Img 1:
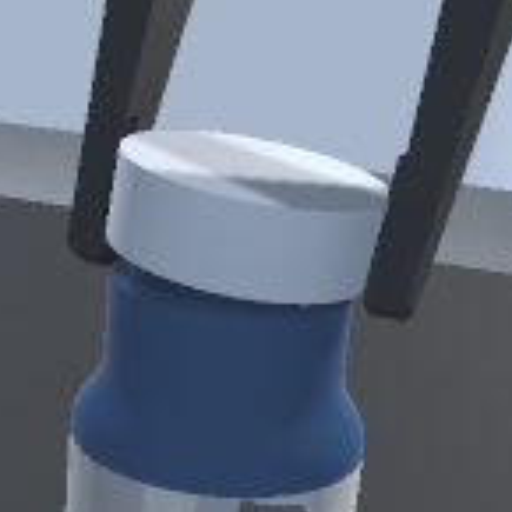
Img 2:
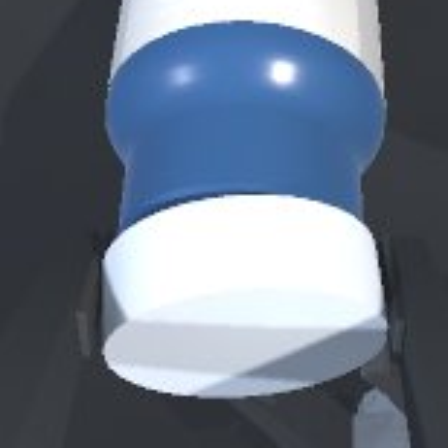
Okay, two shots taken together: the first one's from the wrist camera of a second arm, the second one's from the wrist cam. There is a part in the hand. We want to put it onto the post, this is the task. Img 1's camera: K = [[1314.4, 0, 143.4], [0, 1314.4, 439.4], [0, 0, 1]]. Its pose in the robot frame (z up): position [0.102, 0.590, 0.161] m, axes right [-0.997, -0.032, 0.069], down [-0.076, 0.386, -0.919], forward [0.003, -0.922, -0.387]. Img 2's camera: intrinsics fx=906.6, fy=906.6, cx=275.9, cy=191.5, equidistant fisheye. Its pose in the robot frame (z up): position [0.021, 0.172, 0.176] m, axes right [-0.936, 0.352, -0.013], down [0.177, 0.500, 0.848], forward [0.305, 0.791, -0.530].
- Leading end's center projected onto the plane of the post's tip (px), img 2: (240, 248)
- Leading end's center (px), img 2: (239, 265)
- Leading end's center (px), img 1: (237, 255)
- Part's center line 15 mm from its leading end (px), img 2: (245, 333)
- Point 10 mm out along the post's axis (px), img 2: (238, 297)
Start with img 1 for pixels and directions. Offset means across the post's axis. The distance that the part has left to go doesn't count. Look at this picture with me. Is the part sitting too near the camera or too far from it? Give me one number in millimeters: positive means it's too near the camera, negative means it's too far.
-2.1 mm
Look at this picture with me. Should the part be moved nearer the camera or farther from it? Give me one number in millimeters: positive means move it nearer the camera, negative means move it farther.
+2.1 mm
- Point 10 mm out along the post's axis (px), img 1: (236, 228)
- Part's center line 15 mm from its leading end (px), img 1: (251, 185)
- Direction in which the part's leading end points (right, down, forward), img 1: [-0.16, 0.89, 0.43]
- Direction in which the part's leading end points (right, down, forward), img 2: [-0.09, -0.85, 0.52]
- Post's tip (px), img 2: (240, 253)
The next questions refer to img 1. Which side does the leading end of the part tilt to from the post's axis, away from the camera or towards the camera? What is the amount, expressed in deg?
Away, 2.3 deg
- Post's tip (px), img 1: (231, 276)
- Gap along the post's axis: 4.0 mm
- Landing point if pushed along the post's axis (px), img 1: (235, 273)
